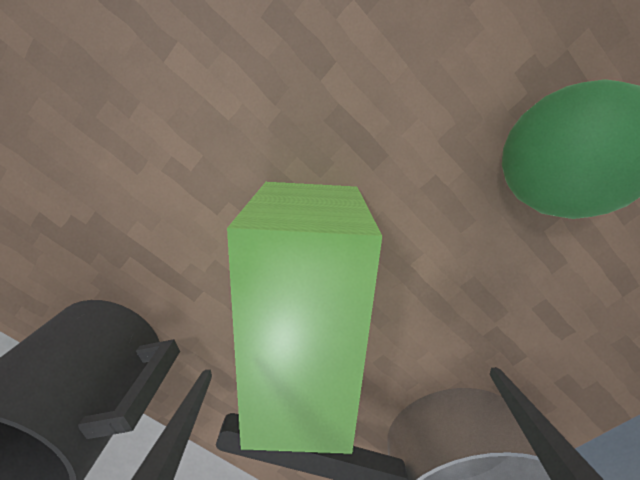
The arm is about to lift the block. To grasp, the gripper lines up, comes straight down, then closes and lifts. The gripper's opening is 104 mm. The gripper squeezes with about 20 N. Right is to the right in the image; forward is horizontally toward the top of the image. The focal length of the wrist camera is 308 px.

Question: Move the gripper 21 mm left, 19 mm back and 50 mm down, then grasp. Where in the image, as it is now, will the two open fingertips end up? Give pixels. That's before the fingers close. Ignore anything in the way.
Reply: (208, 328) and (398, 327)

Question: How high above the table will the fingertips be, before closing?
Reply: 68 mm

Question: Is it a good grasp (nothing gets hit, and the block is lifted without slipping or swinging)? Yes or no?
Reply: Yes
